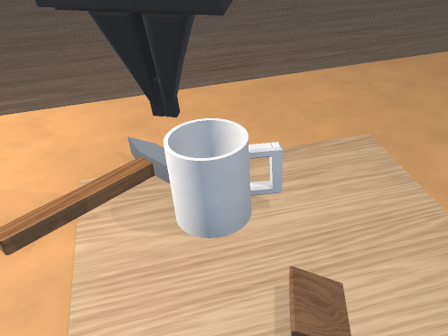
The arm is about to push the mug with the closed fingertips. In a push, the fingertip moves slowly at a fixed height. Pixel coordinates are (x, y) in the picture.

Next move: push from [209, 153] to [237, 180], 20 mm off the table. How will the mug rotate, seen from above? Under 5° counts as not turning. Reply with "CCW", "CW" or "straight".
CW
